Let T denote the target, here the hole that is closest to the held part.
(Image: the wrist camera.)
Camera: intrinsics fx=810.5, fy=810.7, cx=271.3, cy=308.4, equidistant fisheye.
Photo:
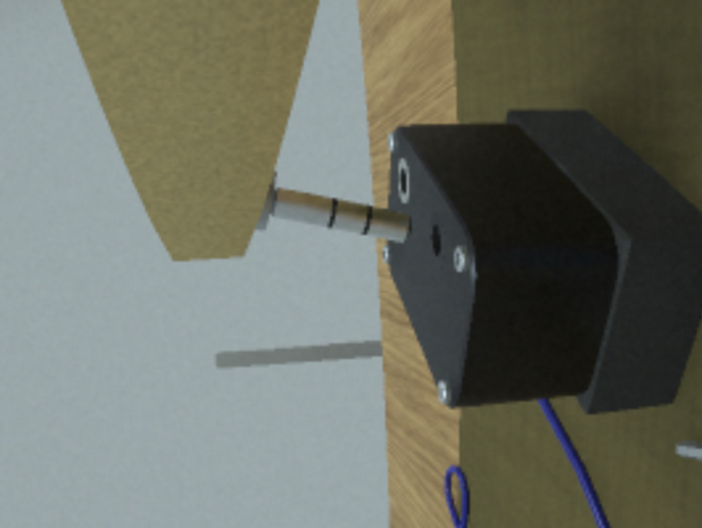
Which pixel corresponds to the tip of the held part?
[409, 228]

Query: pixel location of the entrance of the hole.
[436, 240]

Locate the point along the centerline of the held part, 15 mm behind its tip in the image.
[340, 214]

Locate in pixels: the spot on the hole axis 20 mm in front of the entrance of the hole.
[345, 245]

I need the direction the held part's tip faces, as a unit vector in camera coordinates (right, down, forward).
[0.98, 0.18, 0.08]

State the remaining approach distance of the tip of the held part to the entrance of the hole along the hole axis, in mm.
6.2 mm

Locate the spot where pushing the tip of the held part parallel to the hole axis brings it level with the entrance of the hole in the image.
[437, 227]

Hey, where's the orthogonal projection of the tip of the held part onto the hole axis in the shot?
[408, 241]

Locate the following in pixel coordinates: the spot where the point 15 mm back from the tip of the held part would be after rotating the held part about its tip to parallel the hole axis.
[339, 232]
